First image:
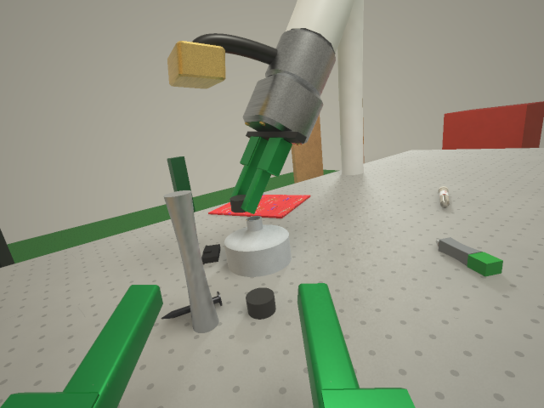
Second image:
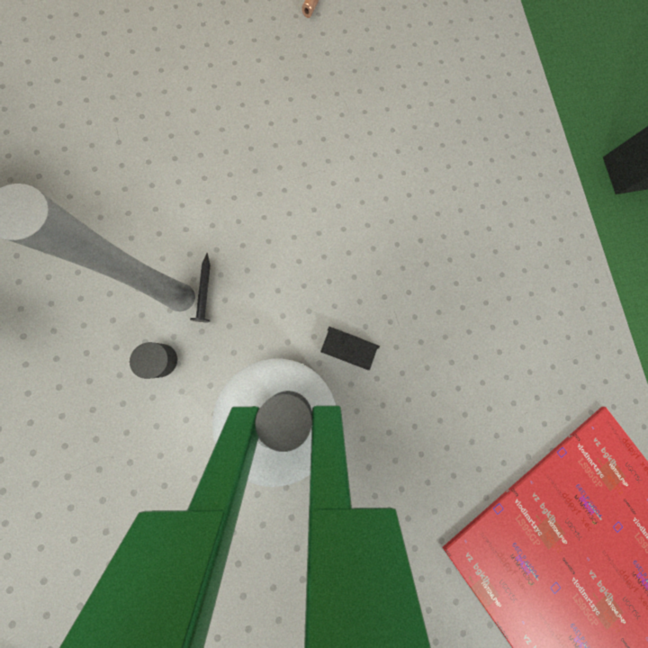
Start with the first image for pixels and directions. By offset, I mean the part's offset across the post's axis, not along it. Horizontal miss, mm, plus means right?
-10 mm
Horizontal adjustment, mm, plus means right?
10 mm
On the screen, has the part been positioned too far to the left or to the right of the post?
It has been positioned too far to the left.
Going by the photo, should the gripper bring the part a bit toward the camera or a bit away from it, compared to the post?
A bit toward the camera, 5 mm.
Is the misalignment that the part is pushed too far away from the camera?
Yes
